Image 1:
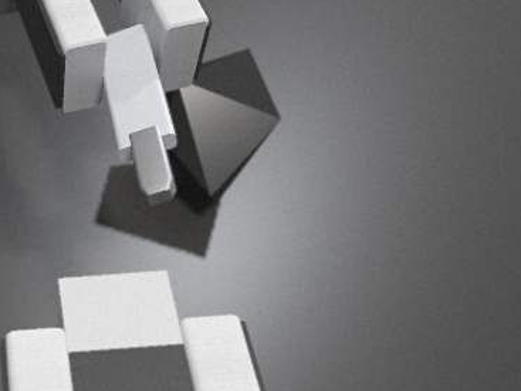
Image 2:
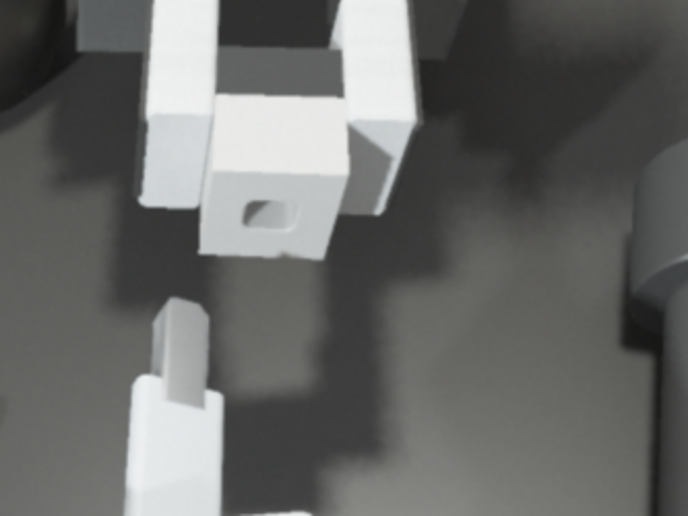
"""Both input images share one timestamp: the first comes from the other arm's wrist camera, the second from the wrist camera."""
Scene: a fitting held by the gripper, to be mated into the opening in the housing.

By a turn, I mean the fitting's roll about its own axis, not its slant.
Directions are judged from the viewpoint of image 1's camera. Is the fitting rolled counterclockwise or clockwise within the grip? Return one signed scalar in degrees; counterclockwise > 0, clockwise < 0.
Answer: 17
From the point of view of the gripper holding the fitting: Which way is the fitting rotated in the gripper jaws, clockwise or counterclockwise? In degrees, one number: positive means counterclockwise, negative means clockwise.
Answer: -17
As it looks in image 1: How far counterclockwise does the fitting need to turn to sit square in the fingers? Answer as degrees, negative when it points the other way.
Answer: -17
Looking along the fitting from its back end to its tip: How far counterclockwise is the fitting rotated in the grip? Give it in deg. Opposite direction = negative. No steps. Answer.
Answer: -17
